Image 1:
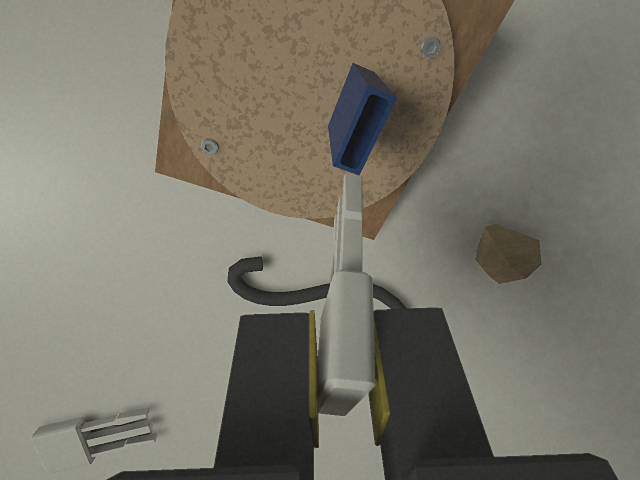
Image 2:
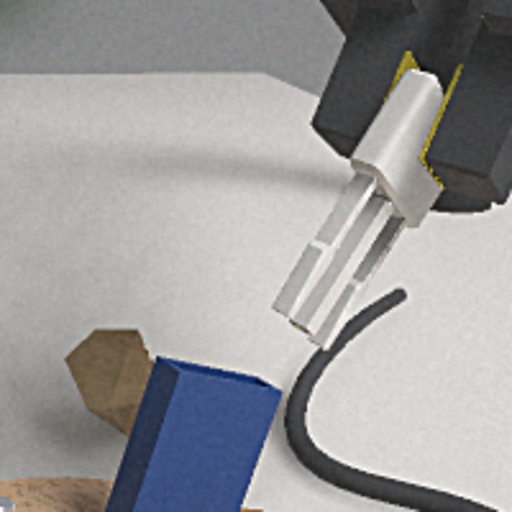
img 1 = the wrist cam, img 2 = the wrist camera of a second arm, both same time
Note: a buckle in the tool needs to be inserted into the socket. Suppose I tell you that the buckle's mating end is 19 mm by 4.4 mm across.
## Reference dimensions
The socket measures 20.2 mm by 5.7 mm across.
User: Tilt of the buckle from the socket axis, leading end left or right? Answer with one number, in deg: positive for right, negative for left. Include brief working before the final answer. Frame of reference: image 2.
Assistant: Leading end at (300, 329)
30 mm back along its center line: (385, 194)
If it were straight, that would be at (356, 173)
The difference has a component of 35.9 px right
At about 5.44 px/mm, that's 35.9 / 5.44 = 6.6 mm
Its tail end leans asin(6.6 / 30) = 13° that way, so its leading end points left
Answer: -13

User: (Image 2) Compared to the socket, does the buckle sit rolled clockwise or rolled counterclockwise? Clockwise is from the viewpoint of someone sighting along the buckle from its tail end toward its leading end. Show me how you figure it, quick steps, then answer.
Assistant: Across its leading end, its midline runs from (291, 325) to (309, 334)
Matched to the socket, that would run from (293, 326) to (307, 333)
So it's rolled about 14° counterclockwise
Answer: counterclockwise

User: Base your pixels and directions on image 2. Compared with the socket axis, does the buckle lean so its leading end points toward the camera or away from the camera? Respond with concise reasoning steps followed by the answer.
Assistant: If it were straight, the buckle would be seen about 84° from end-on
It's seen about 96° from end-on
Its tail end leans 96 - 84 = 12° away from the camera, so its leading end points toward the camera
Answer: toward

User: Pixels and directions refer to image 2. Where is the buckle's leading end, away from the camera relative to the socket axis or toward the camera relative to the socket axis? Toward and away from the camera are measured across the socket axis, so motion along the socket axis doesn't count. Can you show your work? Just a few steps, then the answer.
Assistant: Image 2: leading end at (300, 329), socket at (221, 374)
Image 1: leading end at (347, 199), socket at (363, 134)
Let g be the gap along the axis, d the offset away from image 2's camera, and s the offset to the right in image 2
s ≈ 10.7 mm
In image 2 it looks 12.7 mm out along the axis: 0.98 g + 0.18 d - 0.01 s = 12.7
In image 1 it looks 13.7 mm out along the axis: 0.34 g + 0.94 d + 0.08 s = 13.7
Solving: g = 11.3 mm, d = 9.6 mm
Answer: away

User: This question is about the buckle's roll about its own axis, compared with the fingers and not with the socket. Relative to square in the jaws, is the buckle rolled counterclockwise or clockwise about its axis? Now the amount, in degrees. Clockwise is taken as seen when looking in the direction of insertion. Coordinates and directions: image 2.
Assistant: clockwise, 8°
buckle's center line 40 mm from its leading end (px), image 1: (342, 348)
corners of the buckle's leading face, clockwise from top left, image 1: (344, 173), (362, 176), (349, 220), (334, 218)
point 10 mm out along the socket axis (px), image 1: (368, 147)
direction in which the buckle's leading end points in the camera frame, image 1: [0.07, -0.78, 0.62]
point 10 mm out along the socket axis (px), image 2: (240, 321)
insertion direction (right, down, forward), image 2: [-0.33, 0.93, 0.17]
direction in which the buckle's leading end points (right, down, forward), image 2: [-0.53, 0.85, -0.04]
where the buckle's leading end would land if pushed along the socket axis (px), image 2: (280, 385)
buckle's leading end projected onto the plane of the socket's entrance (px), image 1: (344, 180)

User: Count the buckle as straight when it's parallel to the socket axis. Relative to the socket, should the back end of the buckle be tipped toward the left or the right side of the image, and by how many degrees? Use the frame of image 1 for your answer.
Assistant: Toward the right side, 10 degrees

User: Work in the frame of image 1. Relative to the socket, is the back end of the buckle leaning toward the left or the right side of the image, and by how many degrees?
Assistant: Toward the left side, 10 degrees
